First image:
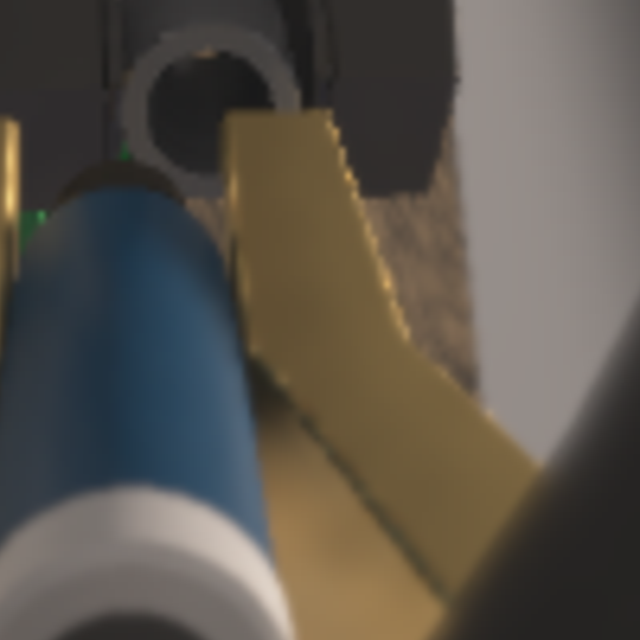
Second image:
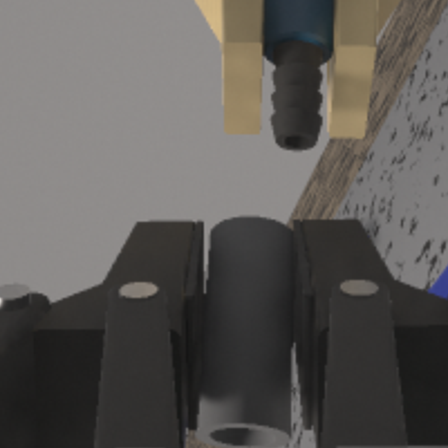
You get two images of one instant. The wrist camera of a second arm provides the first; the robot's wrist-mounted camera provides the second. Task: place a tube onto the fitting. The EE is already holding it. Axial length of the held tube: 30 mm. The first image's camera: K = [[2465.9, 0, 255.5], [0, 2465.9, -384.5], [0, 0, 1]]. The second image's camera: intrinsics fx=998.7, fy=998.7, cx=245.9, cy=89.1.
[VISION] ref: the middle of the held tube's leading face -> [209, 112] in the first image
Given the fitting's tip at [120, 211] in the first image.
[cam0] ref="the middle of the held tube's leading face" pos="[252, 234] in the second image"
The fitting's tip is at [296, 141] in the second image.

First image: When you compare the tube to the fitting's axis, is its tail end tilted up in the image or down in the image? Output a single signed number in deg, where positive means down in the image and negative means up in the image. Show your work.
Leading end at [209, 112]
30 mm back along its center line: [197, 3]
If it were straight, that would be at [195, 29]
The difference has a component of 26.0 px up in the image
At about 11.96 px/mm, that's 26.0 / 11.96 = 2.2 mm
Its tail end leans asin(2.2 / 30) = 4° that way, so its leading end points down in the image
Answer: -4
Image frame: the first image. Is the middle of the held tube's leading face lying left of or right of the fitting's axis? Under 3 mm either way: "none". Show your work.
Leading end at [209, 112], fitting at [120, 211]
Gap along the axis ≈ 17.4 mm
Pushed straight on, it lands at [220, 174]
Its miss has a component of 101.0 px right
Scale that way ≈ 15.64 px/mm
Offset = 101.0 / 15.64 = 6.5 mm
Answer: Right
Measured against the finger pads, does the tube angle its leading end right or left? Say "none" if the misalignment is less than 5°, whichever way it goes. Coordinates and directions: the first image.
none
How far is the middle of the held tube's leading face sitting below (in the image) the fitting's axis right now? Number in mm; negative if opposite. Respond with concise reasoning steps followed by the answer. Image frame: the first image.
Leading end at [209, 112], fitting at [120, 211]
Gap along the axis ≈ 17.4 mm
Pushed straight on, it lands at [220, 174]
Its miss has a component of 35.5 px up in the image
Scale that way ≈ 15.52 px/mm
Offset = 35.5 / 15.52 = 2.3 mm
Answer: -2.3
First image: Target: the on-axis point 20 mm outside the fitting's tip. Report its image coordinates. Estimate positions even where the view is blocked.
[118, 136]
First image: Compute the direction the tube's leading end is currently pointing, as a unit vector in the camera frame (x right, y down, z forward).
[0.05, 0.10, -0.99]
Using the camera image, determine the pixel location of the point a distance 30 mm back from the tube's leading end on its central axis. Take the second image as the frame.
[242, 434]
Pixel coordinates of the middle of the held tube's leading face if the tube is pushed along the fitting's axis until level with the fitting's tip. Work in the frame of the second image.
[256, 134]
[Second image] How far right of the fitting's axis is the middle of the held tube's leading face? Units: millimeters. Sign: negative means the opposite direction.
-6.5
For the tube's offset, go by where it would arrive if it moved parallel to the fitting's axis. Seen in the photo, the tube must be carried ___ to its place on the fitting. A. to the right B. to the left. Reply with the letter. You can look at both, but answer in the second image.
A
